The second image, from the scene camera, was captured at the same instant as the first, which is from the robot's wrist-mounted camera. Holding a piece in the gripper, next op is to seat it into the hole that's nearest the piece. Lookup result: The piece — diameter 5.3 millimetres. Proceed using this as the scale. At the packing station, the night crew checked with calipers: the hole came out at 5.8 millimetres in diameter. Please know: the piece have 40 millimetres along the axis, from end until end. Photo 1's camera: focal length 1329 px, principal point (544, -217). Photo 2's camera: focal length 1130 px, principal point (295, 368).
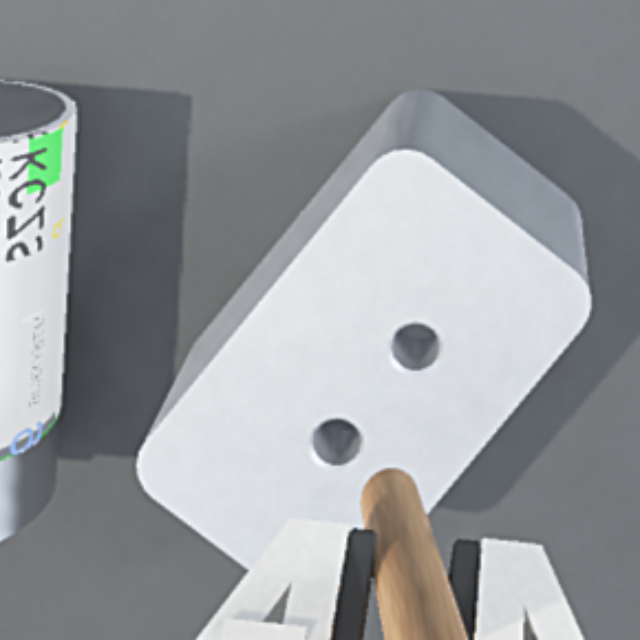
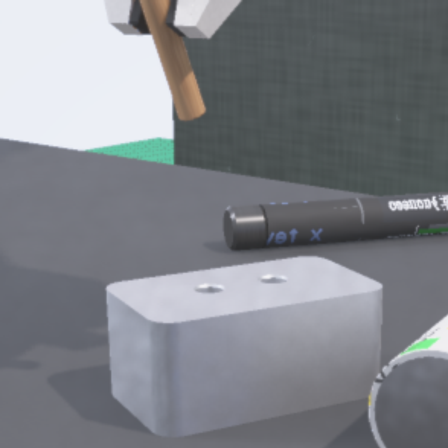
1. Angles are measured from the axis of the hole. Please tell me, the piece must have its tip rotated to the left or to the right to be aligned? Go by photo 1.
To the right.
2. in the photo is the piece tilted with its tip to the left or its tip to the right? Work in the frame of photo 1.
left
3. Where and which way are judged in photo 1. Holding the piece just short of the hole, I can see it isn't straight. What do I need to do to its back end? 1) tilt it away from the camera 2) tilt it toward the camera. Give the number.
1
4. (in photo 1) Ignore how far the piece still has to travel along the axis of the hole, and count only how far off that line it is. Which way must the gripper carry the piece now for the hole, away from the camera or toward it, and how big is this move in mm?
Away from the camera, 4 mm.
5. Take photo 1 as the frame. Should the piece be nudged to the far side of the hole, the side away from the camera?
Yes
